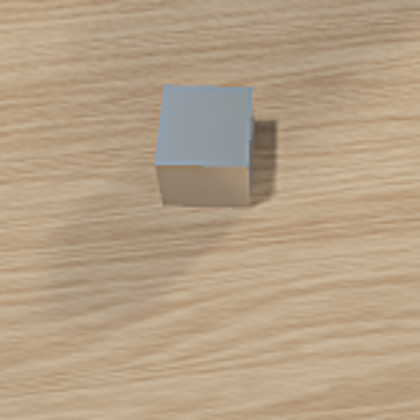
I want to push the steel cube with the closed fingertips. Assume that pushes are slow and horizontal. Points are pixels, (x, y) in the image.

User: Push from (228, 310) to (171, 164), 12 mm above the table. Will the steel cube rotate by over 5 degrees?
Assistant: Yes
